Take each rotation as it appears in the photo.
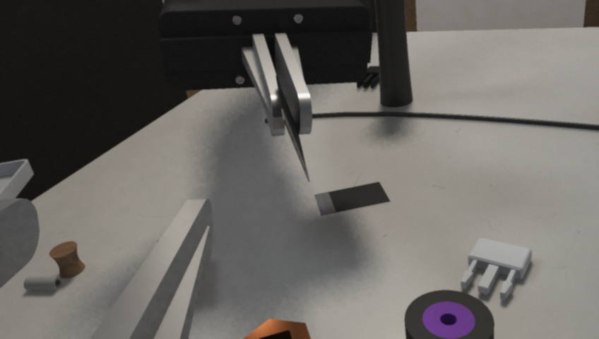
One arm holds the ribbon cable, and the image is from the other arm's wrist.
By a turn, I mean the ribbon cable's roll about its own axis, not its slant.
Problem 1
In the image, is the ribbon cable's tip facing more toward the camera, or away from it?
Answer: Toward

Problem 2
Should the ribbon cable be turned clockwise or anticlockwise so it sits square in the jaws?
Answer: Clockwise

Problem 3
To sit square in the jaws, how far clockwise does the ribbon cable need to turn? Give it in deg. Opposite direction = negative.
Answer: +19.9
